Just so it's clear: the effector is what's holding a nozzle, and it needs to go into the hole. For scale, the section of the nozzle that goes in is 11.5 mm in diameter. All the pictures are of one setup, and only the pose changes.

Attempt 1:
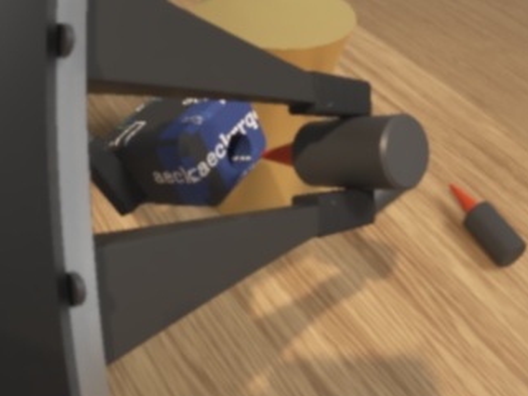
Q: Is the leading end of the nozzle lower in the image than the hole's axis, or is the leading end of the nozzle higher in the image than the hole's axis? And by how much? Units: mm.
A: 2 mm lower
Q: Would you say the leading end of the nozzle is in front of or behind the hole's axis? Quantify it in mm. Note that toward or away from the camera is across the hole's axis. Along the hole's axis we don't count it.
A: 0 mm
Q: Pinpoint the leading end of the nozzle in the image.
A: (263, 155)
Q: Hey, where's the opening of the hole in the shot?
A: (239, 151)

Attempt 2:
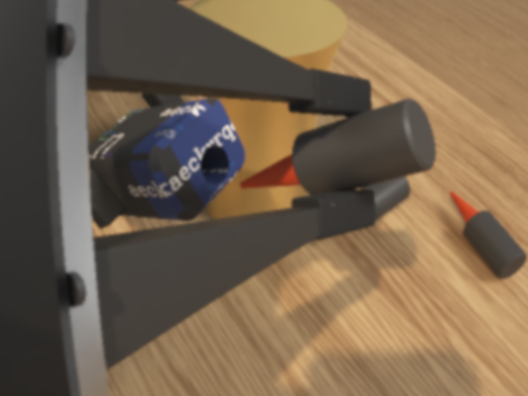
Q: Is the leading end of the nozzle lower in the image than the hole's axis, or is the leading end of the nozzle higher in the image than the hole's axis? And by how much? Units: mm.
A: 7 mm lower
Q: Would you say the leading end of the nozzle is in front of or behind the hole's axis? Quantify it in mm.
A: 5 mm in front
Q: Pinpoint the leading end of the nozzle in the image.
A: (242, 185)
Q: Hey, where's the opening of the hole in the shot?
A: (215, 164)

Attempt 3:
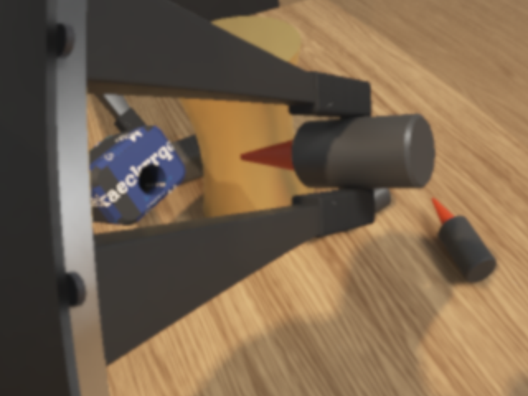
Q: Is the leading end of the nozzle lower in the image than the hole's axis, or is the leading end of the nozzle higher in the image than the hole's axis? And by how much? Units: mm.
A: 5 mm higher
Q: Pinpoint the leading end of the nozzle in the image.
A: (242, 157)
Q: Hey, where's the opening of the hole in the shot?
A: (152, 179)

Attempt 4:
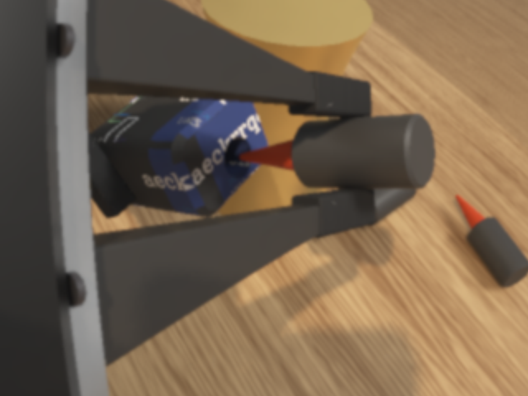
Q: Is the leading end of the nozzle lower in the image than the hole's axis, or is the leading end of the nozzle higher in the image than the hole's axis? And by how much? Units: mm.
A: 0 mm
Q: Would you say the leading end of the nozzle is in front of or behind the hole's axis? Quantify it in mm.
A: 2 mm behind
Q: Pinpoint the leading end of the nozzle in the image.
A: (242, 157)
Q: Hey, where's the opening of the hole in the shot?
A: (238, 157)
